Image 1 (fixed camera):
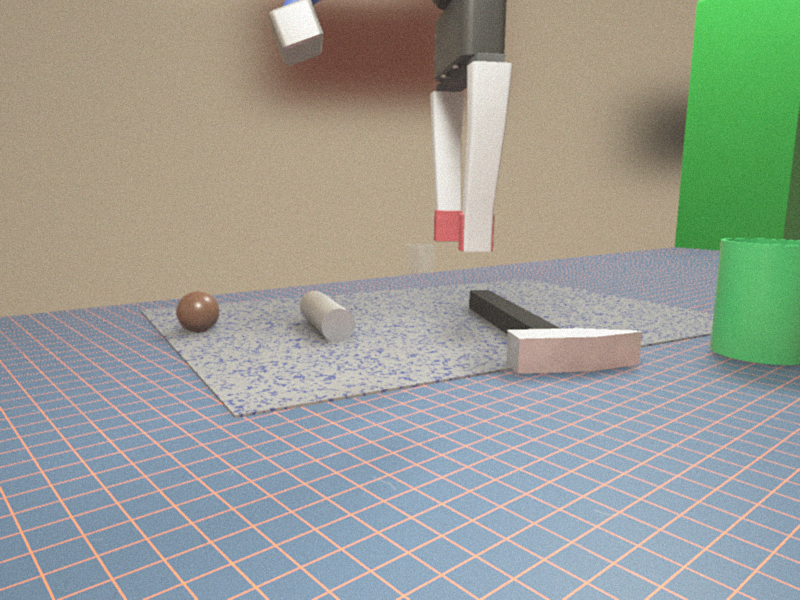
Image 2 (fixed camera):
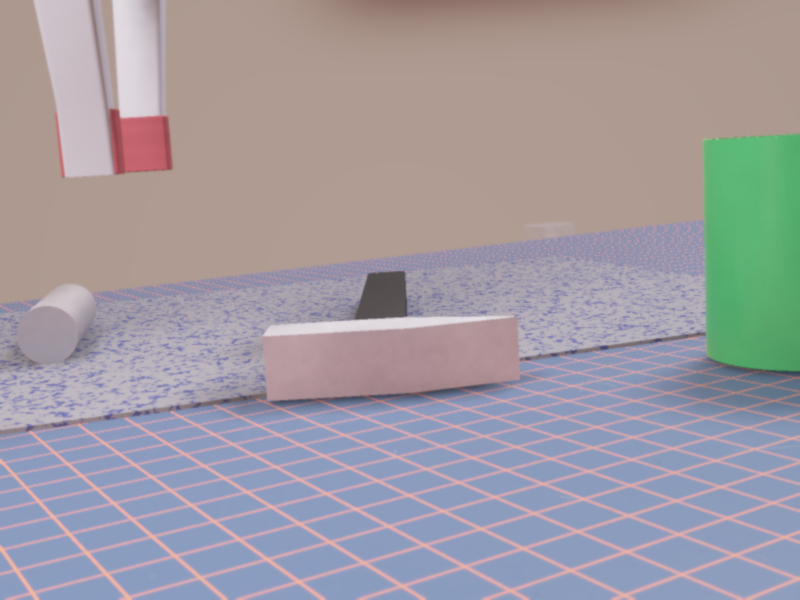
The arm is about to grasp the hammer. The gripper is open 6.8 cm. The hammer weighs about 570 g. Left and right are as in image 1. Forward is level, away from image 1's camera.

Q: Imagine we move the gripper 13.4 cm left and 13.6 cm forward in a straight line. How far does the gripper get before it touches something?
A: All the way
